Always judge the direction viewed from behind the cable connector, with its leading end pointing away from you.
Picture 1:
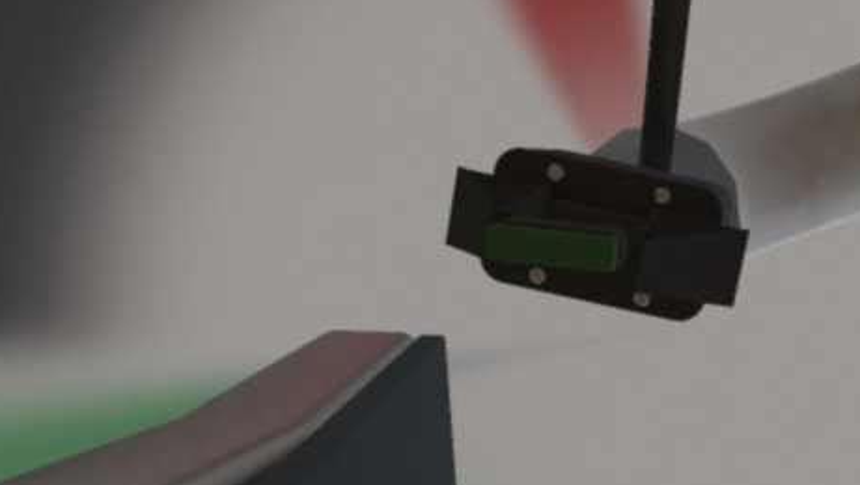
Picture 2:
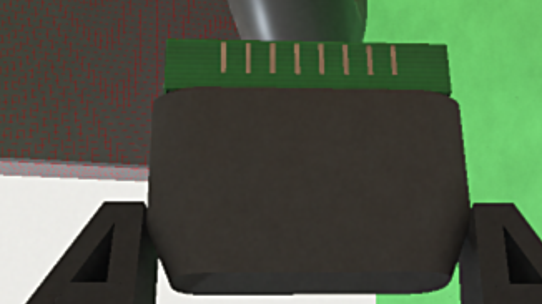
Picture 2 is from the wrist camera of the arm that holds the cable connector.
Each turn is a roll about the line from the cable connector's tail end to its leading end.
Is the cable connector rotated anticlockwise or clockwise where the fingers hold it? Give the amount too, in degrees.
5.8° clockwise

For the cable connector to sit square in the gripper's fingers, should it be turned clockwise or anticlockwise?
Anticlockwise
